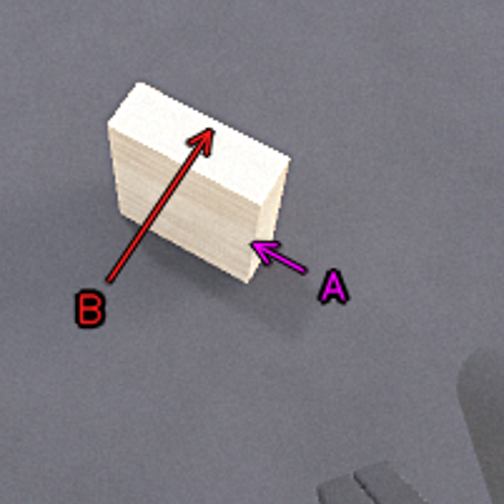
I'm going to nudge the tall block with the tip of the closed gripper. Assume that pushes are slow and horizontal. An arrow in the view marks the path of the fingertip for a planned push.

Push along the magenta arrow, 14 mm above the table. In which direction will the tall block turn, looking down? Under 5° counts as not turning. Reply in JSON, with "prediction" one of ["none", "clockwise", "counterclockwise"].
{"prediction": "none"}
